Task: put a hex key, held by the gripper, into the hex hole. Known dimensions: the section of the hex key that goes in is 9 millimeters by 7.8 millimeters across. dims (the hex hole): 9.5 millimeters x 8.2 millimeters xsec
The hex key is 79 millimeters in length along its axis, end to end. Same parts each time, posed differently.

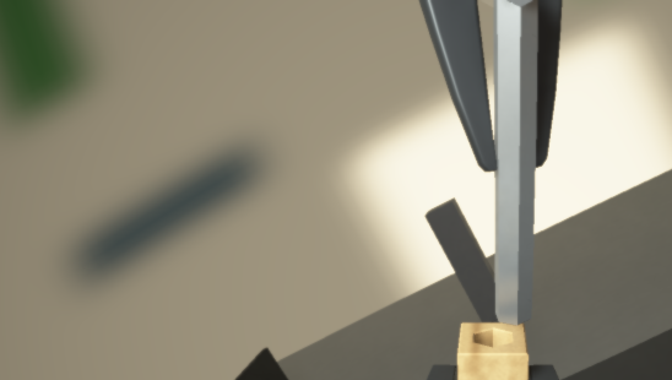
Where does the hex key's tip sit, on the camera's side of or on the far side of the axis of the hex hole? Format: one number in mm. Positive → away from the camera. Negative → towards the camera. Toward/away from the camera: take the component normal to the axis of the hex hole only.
9.6

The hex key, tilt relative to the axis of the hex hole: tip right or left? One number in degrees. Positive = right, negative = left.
0

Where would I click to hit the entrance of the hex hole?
(492, 337)

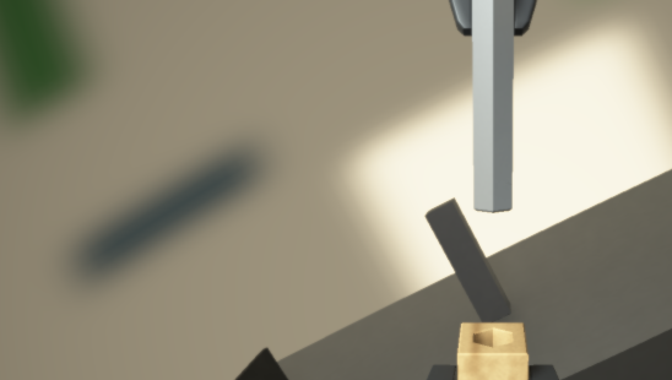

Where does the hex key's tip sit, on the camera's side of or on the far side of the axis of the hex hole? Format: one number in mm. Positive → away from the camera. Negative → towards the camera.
0.0

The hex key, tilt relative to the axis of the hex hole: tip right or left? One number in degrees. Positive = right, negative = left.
0

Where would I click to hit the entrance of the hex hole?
(492, 337)

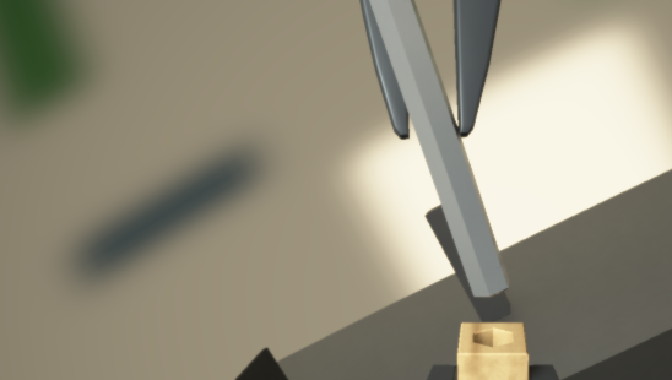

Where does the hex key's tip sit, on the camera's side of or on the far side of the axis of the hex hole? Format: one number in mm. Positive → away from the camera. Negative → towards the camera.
4.5

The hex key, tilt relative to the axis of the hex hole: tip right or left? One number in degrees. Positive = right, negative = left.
18

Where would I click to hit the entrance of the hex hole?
(492, 337)

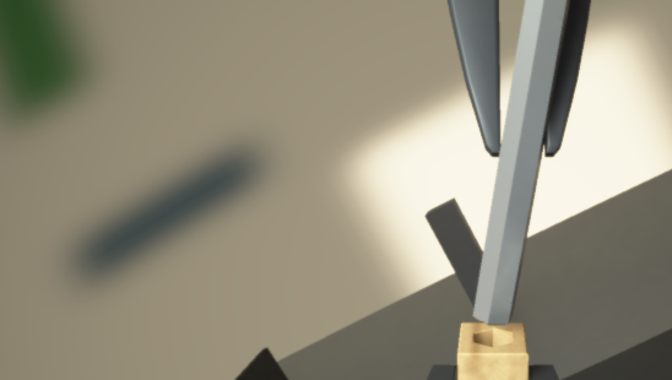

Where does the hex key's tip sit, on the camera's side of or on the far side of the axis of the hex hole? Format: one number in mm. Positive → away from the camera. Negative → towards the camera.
-0.1

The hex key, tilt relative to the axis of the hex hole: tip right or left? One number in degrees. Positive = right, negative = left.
-9

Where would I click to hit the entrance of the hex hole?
(492, 337)

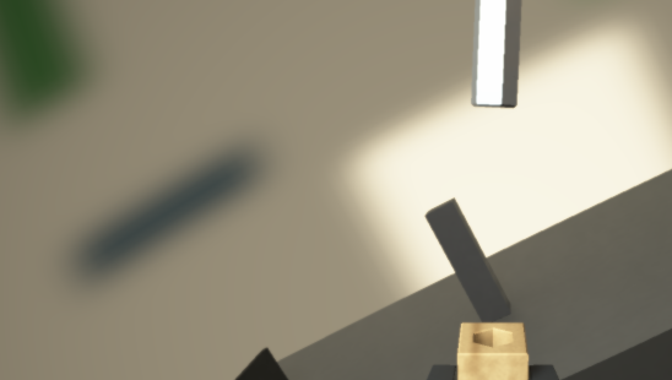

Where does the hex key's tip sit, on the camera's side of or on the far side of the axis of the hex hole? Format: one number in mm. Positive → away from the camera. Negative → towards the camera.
-3.8

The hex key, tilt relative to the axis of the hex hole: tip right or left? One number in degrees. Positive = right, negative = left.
-2

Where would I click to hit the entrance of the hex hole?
(492, 337)
